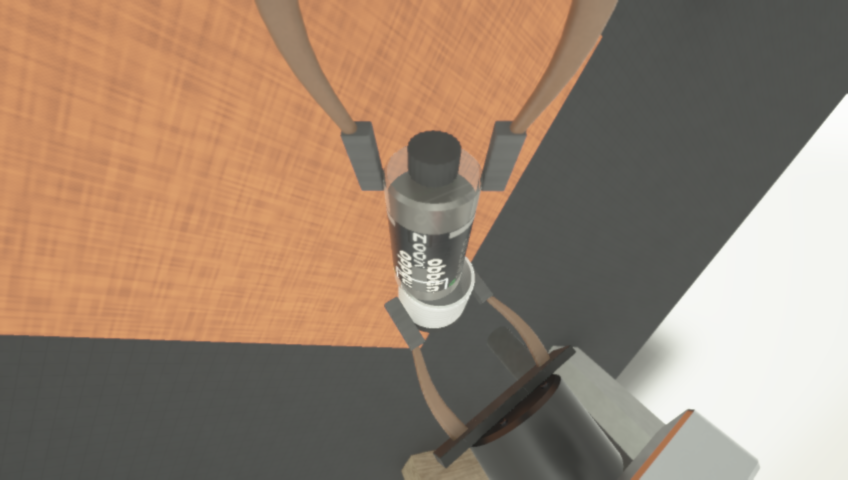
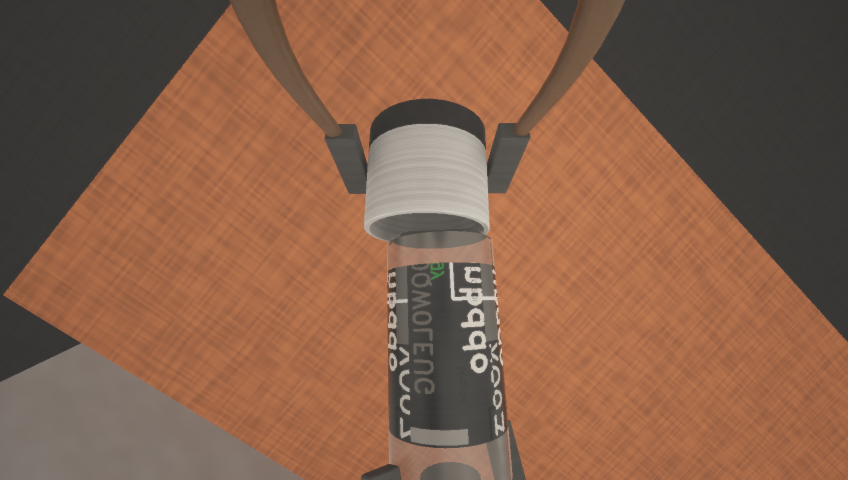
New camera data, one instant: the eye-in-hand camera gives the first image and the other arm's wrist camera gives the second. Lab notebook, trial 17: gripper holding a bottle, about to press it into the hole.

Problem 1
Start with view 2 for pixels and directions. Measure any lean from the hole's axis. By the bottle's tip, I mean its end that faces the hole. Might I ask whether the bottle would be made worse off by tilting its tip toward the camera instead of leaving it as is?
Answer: Yes

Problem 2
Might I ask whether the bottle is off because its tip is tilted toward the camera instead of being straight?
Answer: Yes

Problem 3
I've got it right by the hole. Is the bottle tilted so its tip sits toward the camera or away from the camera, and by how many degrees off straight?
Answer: Tip toward the camera, 2°

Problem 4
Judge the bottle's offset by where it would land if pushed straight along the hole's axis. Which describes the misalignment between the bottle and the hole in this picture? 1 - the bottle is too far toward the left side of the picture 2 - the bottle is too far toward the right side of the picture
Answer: 2

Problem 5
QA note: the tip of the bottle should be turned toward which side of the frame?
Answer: Right

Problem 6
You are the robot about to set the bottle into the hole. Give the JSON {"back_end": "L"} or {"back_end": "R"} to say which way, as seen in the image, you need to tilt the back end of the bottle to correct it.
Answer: {"back_end": "L"}

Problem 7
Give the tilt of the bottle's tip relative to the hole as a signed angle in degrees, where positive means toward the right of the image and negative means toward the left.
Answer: -3°

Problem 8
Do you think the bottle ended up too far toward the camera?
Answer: No

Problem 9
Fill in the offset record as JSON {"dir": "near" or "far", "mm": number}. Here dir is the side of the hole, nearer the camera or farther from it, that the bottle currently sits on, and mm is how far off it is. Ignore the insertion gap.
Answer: {"dir": "far", "mm": 4.0}
